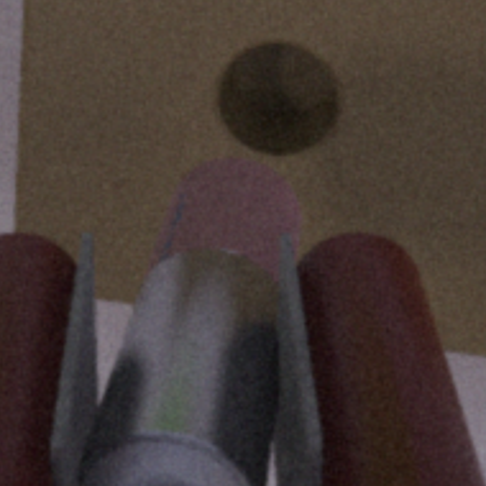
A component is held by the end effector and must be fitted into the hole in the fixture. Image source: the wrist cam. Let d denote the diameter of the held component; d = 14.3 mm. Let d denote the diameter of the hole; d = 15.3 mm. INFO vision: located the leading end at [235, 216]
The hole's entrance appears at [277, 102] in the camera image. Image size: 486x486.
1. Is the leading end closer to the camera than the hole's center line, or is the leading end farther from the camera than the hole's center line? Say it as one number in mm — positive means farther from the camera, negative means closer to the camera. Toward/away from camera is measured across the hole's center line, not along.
3
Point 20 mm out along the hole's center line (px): [264, 166]
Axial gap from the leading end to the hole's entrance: 28 mm
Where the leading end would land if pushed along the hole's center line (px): [257, 118]
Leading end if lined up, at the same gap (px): [258, 198]
